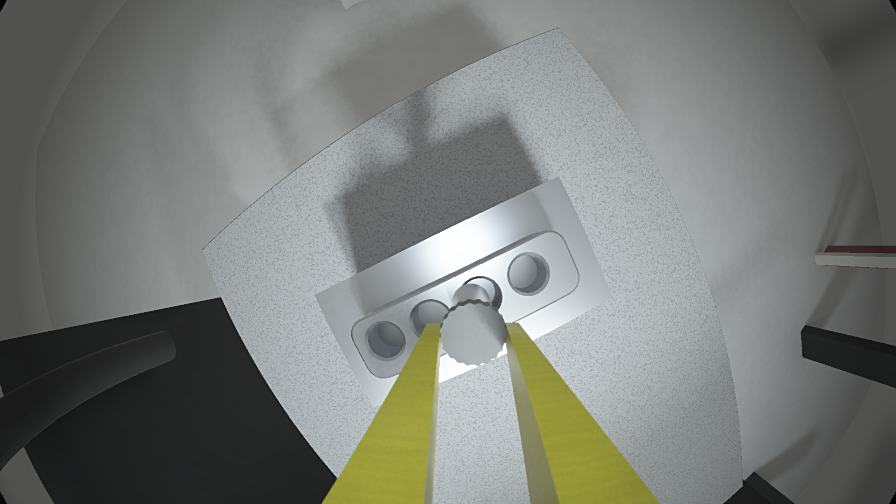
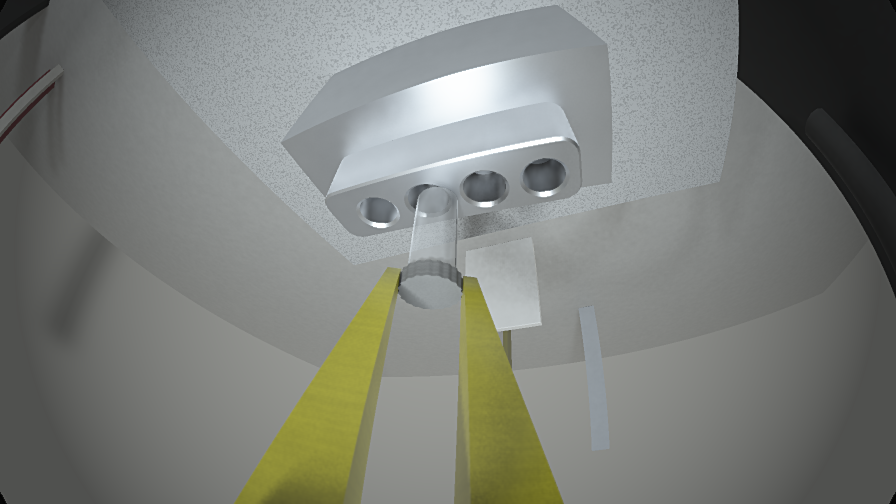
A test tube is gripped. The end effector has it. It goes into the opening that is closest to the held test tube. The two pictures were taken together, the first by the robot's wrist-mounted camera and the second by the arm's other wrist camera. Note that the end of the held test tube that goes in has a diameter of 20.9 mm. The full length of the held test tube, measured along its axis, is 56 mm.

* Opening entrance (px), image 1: (480, 298)
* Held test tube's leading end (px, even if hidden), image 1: (470, 301)
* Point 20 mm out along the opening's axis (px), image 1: (482, 304)
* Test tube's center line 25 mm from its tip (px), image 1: (471, 313)
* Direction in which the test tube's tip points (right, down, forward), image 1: [0.05, -0.08, 1.00]
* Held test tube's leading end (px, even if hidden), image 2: (437, 201)
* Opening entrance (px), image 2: (427, 201)
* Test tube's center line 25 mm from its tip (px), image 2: (434, 237)
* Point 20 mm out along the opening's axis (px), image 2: (423, 231)
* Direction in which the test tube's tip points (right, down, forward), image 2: [0.04, -0.77, 0.64]
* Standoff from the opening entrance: 0.9 mm
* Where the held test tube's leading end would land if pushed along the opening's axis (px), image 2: (438, 200)
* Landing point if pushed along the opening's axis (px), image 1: (470, 301)

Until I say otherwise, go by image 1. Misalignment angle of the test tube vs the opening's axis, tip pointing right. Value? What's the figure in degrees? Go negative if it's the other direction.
1

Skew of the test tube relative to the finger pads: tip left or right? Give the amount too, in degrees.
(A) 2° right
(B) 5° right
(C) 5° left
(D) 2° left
A

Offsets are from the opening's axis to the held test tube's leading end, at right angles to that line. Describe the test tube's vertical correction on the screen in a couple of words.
Move it up

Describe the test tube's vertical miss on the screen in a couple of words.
Too far down

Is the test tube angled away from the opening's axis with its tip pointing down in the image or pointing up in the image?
Up

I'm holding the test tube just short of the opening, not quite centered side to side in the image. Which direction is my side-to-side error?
Leftward.

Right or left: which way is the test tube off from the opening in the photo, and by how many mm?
Left, 5.2 mm

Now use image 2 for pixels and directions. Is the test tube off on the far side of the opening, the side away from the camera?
No
